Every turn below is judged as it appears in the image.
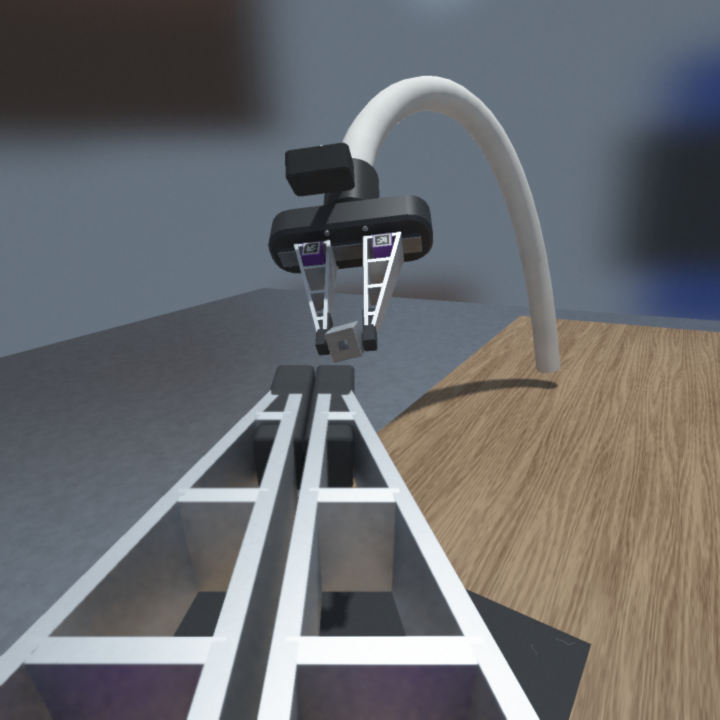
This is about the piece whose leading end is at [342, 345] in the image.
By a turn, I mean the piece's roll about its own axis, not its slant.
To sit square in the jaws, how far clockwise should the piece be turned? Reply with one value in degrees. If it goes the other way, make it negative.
11.3

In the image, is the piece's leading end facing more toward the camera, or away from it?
Toward

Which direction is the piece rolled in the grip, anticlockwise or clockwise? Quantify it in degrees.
11.3° anticlockwise
